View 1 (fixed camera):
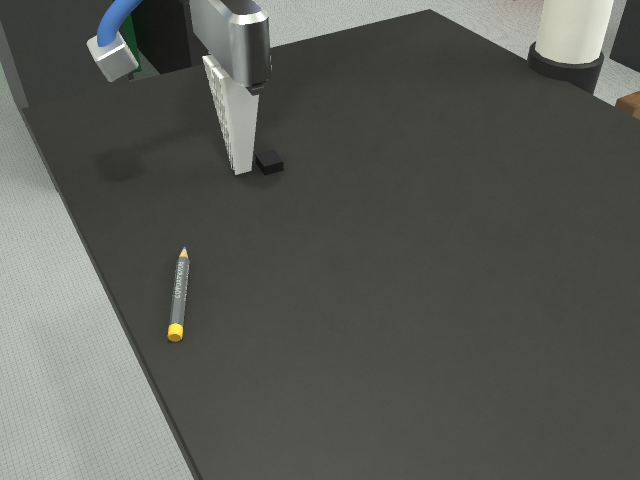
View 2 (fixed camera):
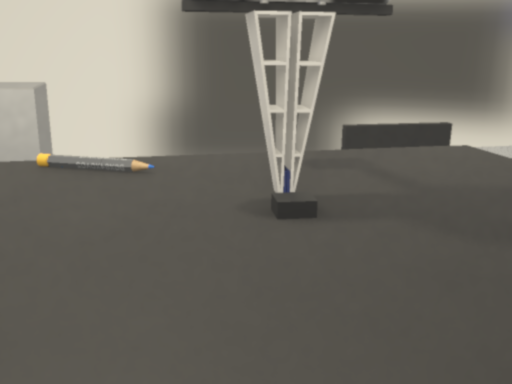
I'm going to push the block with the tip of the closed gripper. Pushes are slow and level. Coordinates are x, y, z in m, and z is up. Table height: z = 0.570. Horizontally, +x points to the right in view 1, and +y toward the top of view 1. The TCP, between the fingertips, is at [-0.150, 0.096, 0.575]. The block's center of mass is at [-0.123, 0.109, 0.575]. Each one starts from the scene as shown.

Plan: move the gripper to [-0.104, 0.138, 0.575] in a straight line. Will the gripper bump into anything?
Yes

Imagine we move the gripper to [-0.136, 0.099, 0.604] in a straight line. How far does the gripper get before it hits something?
All the way

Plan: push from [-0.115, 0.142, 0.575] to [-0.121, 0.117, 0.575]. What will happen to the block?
It slides along with almost no turn.

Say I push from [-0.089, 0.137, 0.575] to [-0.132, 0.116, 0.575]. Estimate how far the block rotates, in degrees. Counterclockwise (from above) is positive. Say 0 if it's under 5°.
58

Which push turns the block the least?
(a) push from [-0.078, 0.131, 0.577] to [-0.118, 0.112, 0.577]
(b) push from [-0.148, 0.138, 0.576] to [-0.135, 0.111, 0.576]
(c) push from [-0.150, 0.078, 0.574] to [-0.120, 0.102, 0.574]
(a)

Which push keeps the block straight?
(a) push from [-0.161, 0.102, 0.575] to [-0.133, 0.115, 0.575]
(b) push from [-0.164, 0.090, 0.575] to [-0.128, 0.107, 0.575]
(b)

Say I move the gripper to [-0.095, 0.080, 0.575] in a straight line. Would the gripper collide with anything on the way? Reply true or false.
true

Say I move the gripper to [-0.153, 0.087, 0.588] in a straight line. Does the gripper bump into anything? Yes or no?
No

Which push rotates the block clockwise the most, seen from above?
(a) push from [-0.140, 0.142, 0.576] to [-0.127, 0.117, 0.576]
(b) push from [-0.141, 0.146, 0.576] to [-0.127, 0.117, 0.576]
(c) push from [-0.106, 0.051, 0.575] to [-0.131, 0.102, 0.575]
(c)

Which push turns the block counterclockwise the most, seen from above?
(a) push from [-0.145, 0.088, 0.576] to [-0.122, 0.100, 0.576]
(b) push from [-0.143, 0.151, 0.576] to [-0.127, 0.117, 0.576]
(a)

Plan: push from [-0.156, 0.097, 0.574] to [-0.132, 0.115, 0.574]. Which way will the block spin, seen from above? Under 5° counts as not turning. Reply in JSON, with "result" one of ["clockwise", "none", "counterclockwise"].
{"result": "clockwise"}

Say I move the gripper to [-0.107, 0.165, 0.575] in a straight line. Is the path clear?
No

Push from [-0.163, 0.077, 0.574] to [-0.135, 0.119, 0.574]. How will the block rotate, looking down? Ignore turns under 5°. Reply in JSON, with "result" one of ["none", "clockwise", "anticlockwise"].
{"result": "clockwise"}
